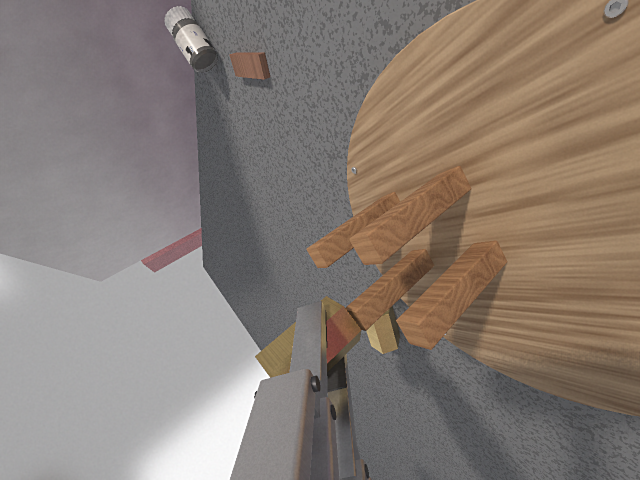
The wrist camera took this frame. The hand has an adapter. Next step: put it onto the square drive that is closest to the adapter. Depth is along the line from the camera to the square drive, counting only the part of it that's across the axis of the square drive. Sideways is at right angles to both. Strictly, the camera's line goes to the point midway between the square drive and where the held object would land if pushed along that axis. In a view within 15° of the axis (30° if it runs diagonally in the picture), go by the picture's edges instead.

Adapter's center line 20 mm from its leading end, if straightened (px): [316, 341]
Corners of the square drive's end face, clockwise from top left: [342, 309], [354, 311], [366, 331], [353, 327]

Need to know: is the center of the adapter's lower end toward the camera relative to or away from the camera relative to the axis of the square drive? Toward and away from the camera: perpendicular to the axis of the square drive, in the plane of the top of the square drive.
Away

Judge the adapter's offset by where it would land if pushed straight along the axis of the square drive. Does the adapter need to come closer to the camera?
Yes.

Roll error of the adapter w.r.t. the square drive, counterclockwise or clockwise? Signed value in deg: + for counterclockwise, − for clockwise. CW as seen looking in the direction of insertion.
-18.9

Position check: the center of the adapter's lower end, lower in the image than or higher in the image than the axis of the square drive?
Higher

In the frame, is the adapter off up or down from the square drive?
up
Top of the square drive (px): [354, 319]

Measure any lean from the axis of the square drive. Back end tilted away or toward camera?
away

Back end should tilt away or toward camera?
toward
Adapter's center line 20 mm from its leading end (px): [316, 342]
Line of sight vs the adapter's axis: 73.4°
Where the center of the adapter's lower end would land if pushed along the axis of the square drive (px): [347, 314]
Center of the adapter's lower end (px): [343, 317]
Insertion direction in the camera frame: [0.75, -0.52, 0.42]
